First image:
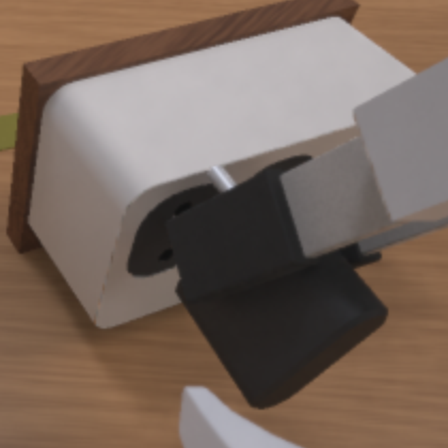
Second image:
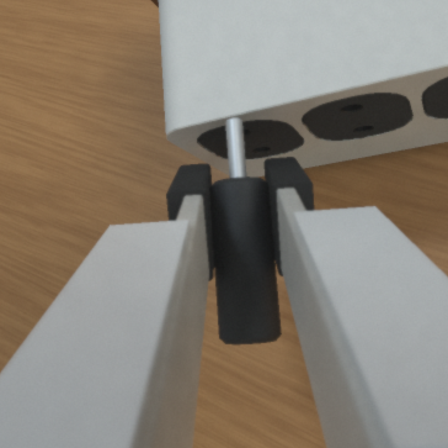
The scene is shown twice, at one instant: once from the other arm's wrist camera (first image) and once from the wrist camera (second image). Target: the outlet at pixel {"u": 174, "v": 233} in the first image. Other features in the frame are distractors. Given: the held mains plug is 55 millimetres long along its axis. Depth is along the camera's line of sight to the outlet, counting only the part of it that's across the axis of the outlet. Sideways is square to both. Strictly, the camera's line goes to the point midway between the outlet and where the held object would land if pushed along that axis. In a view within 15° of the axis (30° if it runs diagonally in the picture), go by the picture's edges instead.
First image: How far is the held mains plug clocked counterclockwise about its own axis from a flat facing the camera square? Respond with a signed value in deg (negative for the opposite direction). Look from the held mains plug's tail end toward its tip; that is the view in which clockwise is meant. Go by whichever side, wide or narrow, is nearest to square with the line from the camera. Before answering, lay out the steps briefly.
Across its tip, its midline runs from (168, 225) to (218, 164)
Square to the camera, that would run from (156, 221) to (230, 169)
So it's rolled about 32° counterclockwise
So: 32

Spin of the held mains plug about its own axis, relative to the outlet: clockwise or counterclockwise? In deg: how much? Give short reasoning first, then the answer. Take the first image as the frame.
Across its tip, its midline runs from (168, 225) to (218, 164)
Matched to the outlet, that would run from (180, 223) to (205, 165)
So it's rolled about 20° clockwise
So: clockwise, 20°

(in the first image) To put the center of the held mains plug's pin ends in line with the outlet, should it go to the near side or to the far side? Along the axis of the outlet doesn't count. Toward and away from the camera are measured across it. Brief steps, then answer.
The first image: tip at (192, 196), outlet at (174, 233)
The second image: tip at (234, 129), outlet at (251, 142)
Let g be the gap along the axis, d the offset away from the first image's camera, and s the offset to the right in the first image
s ≈ 10.0 mm
In the first image it looks -5.1 mm out along the axis: 0.87 g + 0.48 d - 0.01 s = -5.1
In the second image it looks -4.4 mm across the axis (right is positive): 0.83 d + 0.55 s = -4.4
Solving: g = 0.8 mm, d = -11.9 mm
So: far side

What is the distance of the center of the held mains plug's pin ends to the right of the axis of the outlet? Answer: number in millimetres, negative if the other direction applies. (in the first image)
10.0

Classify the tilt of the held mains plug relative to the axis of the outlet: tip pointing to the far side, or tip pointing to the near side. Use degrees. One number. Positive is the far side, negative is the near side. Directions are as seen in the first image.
-1

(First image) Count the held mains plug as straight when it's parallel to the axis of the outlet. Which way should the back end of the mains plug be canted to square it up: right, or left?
It should be canted right.
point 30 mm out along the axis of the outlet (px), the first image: (238, 311)
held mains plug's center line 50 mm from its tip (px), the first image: (305, 347)
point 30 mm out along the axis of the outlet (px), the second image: (261, 240)
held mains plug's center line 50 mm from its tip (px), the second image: (248, 316)
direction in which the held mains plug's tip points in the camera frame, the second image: [-0.06, -0.98, 0.21]
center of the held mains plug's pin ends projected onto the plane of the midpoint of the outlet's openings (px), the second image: (234, 126)
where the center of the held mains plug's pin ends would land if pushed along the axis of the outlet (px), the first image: (190, 193)

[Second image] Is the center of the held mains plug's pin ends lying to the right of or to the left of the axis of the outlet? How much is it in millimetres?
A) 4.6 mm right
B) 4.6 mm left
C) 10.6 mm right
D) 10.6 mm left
B

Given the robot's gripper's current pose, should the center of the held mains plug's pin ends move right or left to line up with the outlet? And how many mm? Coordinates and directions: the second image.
right, 4.6 mm
